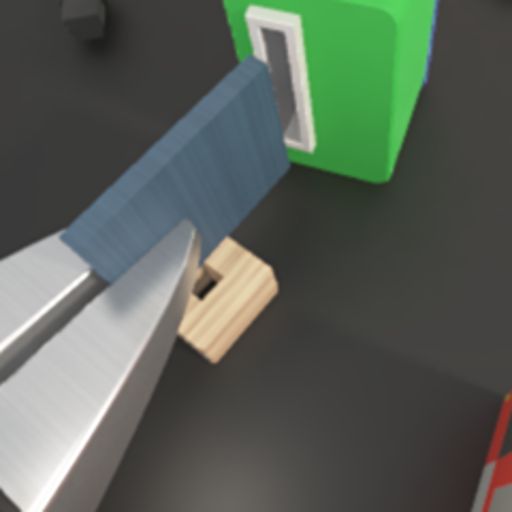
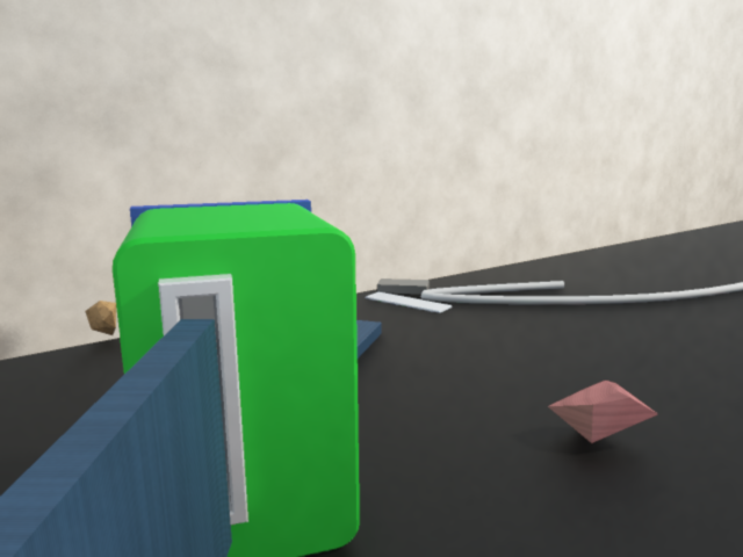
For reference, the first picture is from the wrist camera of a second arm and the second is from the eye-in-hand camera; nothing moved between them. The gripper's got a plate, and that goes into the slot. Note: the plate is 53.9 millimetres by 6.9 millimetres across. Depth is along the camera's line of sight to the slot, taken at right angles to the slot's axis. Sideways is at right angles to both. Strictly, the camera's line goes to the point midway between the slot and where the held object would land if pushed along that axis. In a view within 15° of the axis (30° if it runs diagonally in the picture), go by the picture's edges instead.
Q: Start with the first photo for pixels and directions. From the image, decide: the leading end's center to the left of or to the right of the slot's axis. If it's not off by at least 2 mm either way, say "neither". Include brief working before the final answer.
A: Leading end at [273, 116], slot at [282, 93]
Gap along the axis ≈ 9.4 mm
Pushed straight in, it lands at [283, 95]
Its miss has a component of 1.4 px to the right
Scale that way ≈ 3.01 px/mm
Offset = 1.4 / 3.01 = 0.5 mm
Answer: neither
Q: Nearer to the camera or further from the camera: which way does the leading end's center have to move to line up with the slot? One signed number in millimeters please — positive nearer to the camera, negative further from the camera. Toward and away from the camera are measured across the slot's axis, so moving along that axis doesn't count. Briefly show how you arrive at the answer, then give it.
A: The first photo: leading end at [273, 116], slot at [282, 93]
The second photo: leading end at [208, 436], slot at [206, 411]
Let g be the gap along the axis, d the offset away from the first photo's camera, and s the offset to the right in the first photo
s ≈ 0.5 mm
In the first photo it looks 8.3 mm out along the axis: 0.81 g + 0.59 d = 8.3
In the second photo it looks 5.2 mm out along the axis: 0.43 g + 0.83 d + 0.36 s = 5.2
Solving: g = 9.4 mm, d = 1.2 mm
Answer: 1.2
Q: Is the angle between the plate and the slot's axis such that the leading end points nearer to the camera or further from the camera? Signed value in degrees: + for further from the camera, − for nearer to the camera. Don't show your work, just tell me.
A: -9
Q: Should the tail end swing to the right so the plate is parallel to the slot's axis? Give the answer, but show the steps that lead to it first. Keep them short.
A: Leading end at [273, 116]
50 mm back along its center line: [167, 226]
If it were straight, that would be at [209, 246]
The difference has a component of 47.9 px to the left
At about 3.47 px/mm, that's 47.9 / 3.47 = 13.8 mm
Its tail end leans asin(13.8 / 50) = 16° that way, so its leading end points to the right
Answer: yes
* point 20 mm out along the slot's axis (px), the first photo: [260, 139]
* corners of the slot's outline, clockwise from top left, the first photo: [258, 27], [284, 32], [301, 144], [281, 139]
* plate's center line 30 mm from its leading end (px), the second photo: [157, 528]
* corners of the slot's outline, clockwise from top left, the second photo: [178, 298], [216, 295], [232, 512], [197, 518]
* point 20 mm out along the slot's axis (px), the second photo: [209, 455]
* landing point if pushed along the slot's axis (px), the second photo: [206, 416]
